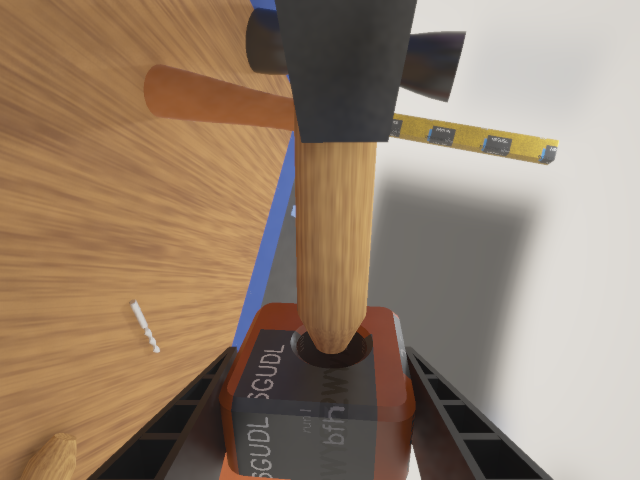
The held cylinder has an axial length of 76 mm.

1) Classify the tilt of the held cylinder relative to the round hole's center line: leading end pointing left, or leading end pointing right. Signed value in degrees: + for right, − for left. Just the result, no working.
-1

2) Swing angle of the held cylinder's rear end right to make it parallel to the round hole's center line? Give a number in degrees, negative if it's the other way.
-1

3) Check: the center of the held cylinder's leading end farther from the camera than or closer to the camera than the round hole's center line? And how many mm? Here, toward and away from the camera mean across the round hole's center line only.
Closer, 2.3 mm

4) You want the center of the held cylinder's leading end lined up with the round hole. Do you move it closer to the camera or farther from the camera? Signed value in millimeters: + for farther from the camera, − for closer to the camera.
2.3
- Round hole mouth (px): [331, 340]
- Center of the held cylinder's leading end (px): [330, 343]
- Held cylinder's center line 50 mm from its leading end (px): [334, 176]
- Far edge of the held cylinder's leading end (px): [330, 334]
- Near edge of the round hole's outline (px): [331, 364]
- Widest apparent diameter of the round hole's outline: 71 px
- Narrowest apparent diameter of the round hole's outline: 43 px
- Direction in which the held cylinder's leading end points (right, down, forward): [-0.01, 0.93, 0.37]
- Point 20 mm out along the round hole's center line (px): [331, 281]
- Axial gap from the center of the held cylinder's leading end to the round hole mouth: 0.5 mm
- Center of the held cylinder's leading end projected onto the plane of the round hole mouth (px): [330, 345]
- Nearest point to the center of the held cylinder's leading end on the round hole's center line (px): [331, 339]
